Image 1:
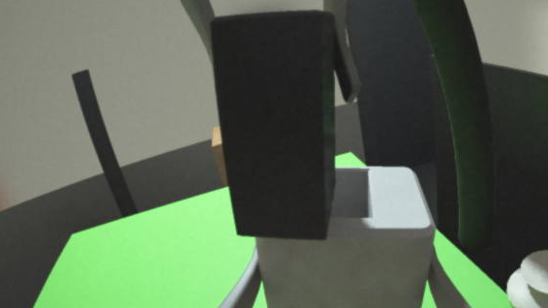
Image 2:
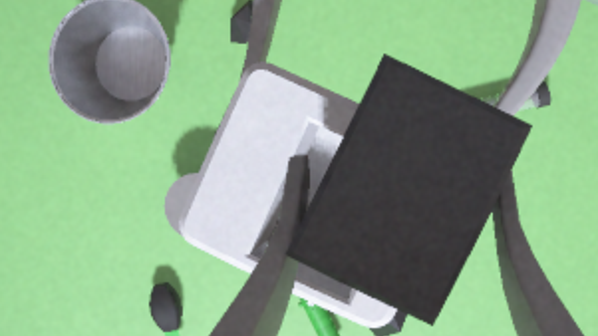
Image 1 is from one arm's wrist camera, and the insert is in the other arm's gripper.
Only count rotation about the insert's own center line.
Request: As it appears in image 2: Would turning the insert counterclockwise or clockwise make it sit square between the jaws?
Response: Counterclockwise
